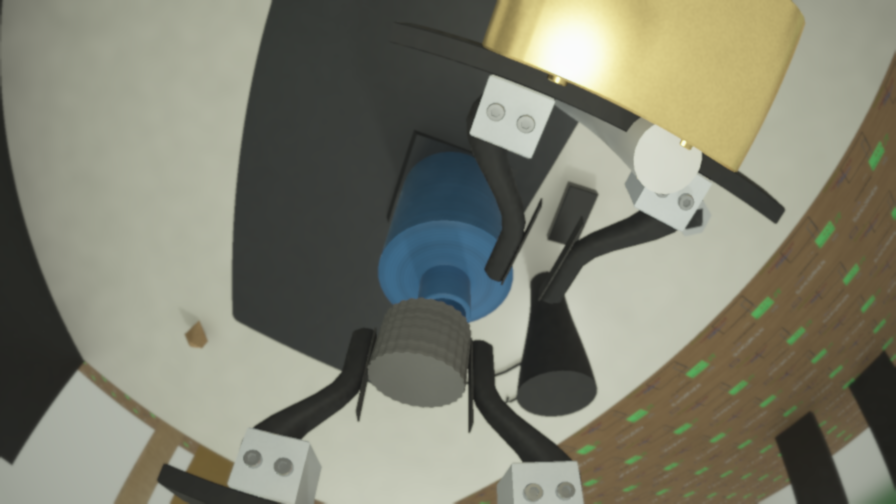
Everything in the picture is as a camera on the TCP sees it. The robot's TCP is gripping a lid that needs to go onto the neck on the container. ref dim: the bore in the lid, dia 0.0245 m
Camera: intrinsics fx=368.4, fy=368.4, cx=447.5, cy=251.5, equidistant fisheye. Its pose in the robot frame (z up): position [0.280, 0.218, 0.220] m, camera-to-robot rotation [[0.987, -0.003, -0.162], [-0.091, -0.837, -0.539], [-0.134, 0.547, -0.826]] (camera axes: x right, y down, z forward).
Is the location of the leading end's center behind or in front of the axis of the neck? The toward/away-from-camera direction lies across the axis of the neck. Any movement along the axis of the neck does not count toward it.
In front
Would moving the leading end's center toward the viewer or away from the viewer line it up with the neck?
Away
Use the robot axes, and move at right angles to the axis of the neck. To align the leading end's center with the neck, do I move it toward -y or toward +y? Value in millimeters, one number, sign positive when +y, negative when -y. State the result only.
-18.3
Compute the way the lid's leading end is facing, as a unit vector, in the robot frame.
[-0.01, 0.05, -1.00]
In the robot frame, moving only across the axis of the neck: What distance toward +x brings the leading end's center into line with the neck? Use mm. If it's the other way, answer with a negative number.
2.5
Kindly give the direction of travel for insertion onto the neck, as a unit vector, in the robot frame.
[-0.10, 0.05, -0.99]
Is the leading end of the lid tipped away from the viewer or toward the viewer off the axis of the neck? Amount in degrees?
Toward, 1°
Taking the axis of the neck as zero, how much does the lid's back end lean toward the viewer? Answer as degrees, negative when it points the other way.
-1
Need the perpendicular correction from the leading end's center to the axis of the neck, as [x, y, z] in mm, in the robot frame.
[2.5, -18.3, -1.1]
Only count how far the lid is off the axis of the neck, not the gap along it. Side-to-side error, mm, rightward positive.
-5.6 mm
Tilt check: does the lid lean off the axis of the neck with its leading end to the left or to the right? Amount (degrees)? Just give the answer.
Right, 5°
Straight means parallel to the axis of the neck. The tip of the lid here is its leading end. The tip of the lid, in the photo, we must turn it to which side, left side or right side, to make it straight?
left
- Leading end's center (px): [427, 330]
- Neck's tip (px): [443, 314]
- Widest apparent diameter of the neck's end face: 53 px
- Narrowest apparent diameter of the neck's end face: 37 px
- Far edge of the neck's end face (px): [441, 332]
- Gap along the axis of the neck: 25.3 mm
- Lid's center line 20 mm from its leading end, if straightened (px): [422, 378]
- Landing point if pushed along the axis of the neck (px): [432, 281]
